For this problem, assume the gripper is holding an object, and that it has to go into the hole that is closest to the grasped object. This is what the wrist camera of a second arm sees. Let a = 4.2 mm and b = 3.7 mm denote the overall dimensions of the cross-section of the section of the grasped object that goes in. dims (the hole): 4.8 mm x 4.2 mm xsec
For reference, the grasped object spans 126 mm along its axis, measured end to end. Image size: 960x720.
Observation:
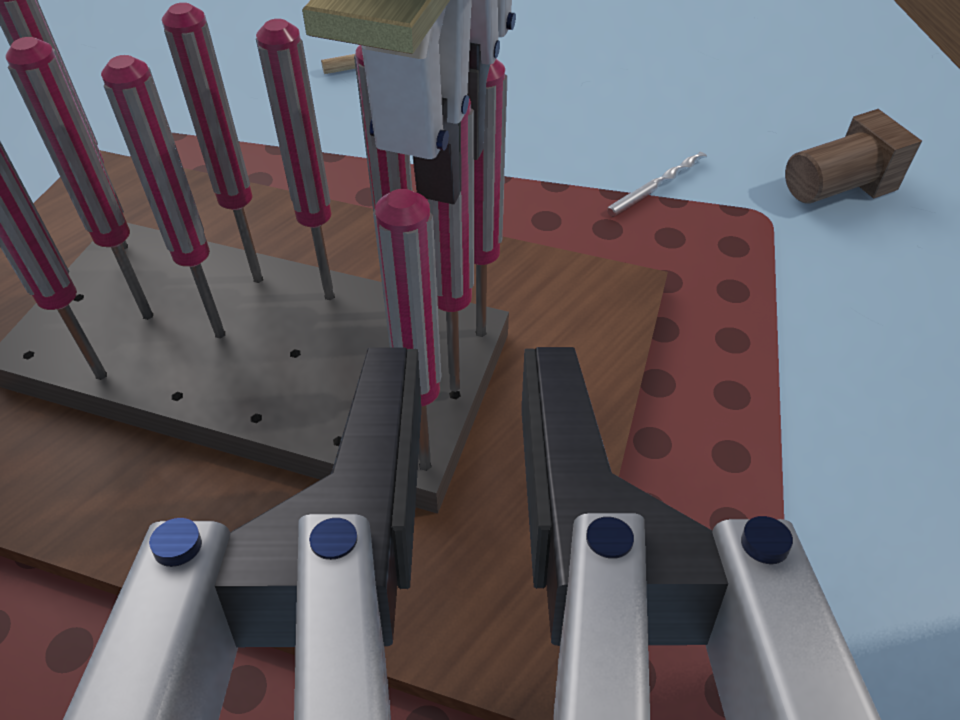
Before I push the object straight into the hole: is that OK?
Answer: Yes. It's lined up and straight, so push it straight in.

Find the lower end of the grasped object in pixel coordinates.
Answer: (454, 387)

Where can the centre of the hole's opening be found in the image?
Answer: (454, 394)

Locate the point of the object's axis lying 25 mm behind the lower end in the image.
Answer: (453, 345)

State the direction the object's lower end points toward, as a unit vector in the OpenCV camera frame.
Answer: [0.00, 0.64, 0.77]

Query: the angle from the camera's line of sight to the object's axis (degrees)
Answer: 37

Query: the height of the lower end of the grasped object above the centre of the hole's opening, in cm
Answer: 0.43

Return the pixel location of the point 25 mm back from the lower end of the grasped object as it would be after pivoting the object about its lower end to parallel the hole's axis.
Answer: (453, 344)

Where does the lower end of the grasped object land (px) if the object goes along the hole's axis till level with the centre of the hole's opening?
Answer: (454, 394)

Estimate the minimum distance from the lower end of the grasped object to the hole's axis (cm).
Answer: 0.00
